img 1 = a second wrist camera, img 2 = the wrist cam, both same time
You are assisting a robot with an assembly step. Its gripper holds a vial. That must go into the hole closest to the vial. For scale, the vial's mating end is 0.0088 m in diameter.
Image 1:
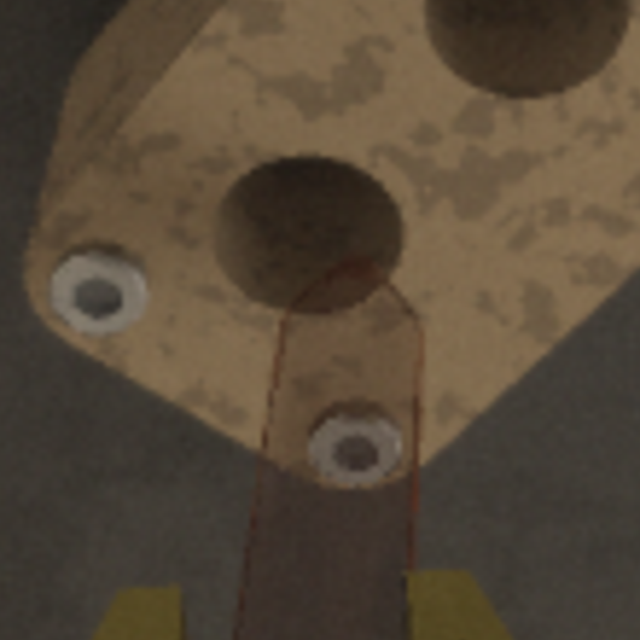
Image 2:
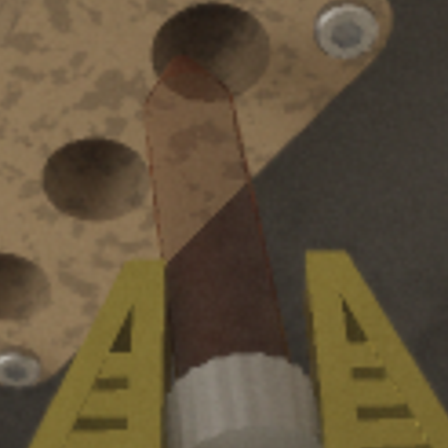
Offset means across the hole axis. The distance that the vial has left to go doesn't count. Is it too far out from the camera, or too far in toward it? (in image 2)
Too far in toward the camera, 1 mm.
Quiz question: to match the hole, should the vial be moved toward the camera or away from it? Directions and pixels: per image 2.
Away from it
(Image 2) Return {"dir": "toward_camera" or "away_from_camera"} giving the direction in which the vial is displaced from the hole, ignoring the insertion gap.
{"dir": "toward_camera"}
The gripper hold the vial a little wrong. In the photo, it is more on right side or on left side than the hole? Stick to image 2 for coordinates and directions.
Left side
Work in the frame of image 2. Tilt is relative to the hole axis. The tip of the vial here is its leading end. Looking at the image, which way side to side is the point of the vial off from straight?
Left
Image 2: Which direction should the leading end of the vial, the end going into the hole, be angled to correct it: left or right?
right
